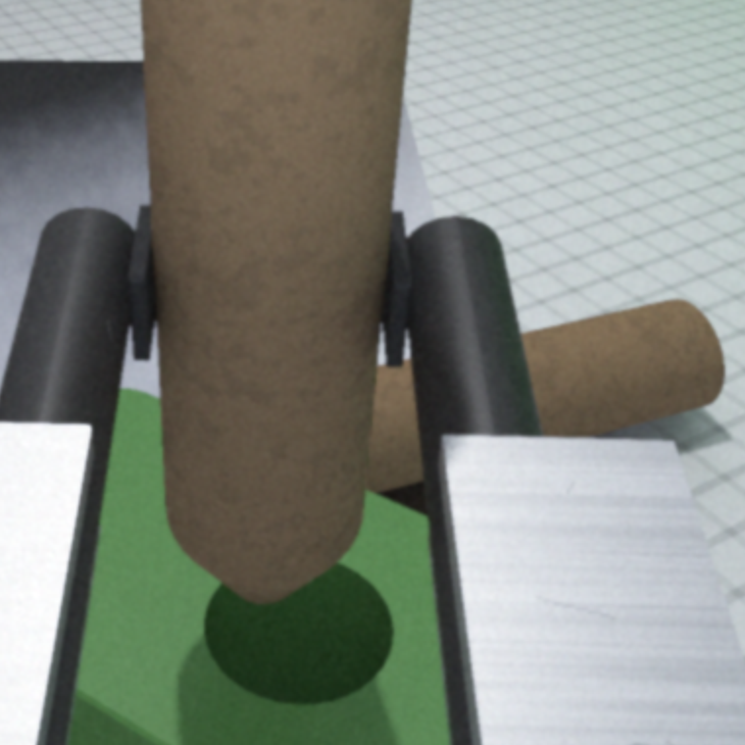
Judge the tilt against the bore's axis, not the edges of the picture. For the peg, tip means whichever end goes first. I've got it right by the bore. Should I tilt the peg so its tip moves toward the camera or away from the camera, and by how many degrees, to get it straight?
Tip toward the camera, 9°
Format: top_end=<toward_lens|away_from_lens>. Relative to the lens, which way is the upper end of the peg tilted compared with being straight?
top_end=toward_lens
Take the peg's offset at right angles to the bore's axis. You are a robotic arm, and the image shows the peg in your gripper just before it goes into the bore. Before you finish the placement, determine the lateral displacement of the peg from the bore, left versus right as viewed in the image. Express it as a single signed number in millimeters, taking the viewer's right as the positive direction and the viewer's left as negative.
-6 mm
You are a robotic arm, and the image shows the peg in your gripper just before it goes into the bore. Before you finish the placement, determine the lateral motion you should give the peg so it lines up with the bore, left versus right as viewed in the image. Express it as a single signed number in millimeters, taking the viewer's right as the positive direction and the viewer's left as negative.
+6 mm
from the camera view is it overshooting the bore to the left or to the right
to the left
